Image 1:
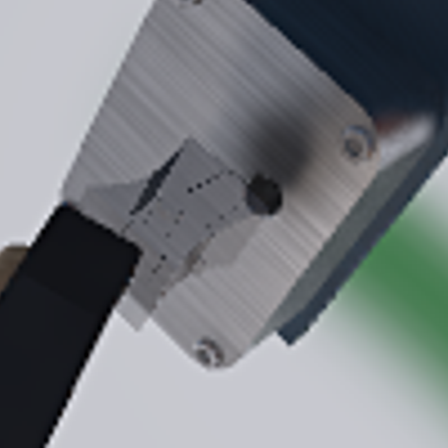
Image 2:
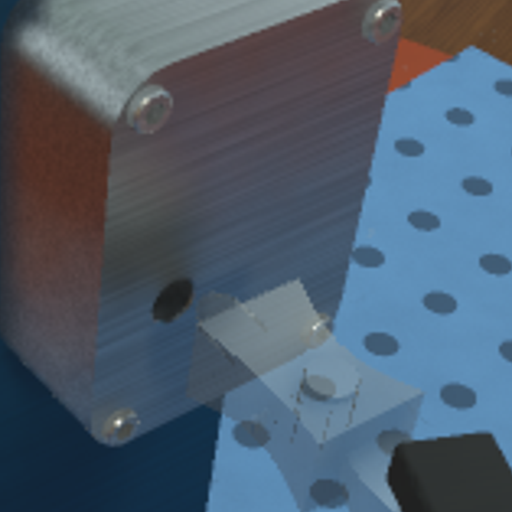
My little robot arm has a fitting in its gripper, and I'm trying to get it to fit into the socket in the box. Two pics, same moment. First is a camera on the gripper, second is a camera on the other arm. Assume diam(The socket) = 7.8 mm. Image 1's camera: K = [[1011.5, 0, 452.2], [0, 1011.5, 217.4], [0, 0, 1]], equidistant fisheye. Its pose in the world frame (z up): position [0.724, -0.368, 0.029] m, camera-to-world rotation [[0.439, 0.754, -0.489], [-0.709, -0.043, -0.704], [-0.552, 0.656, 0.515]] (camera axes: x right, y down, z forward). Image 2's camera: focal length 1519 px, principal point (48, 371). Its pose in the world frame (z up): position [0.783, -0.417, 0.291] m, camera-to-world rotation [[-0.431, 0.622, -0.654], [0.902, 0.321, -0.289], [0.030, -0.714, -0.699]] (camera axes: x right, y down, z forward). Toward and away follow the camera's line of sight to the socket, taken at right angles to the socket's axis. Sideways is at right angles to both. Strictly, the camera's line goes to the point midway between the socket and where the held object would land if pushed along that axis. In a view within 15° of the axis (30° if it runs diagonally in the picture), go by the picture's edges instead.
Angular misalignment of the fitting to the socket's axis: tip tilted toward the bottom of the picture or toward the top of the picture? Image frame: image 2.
Up
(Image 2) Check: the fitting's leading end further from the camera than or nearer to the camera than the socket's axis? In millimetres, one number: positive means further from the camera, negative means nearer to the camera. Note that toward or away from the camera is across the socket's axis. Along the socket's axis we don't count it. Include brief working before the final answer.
Image 2: tip at (206, 303), socket at (174, 301)
Image 1: tip at (238, 184), socket at (262, 195)
Let g be the gap along the axis, d the offset away from image 2's camera, and s the offset downward in image 2
s ≈ -3.1 mm
In image 2 it looks 3.8 mm out along the axis: 0.83 g + 0.56 d = 3.8
In image 1 it looks -3.9 mm across the axis (down is positive): -0.85 d + 0.52 s = -3.9
Solving: g = 2.8 mm, d = 2.7 mm
Answer: 2.7
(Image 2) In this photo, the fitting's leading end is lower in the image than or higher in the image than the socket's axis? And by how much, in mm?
3.1 mm higher
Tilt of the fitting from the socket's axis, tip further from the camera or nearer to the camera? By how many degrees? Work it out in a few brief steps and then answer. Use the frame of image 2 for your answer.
Tip at (206, 303)
30 mm back along its center line: (335, 427)
If it were straight, that would be at (339, 423)
The difference has a component of 0.1 px nearer to the camera
At about 3.17 px/mm, that's 0.1 / 3.17 = 0.0 mm
Its rear end leans asin(0.0 / 30) = 0° that way
Answer: 0 degrees
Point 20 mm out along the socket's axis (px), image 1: (197, 234)
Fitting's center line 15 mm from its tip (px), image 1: (190, 213)
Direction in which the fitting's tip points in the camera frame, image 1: [0.37, -0.34, 0.86]
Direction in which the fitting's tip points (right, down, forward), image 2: [-0.55, -0.61, 0.57]
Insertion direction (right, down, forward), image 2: [-0.57, -0.59, 0.58]
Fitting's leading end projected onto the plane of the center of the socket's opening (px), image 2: (194, 292)
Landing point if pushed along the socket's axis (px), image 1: (247, 179)
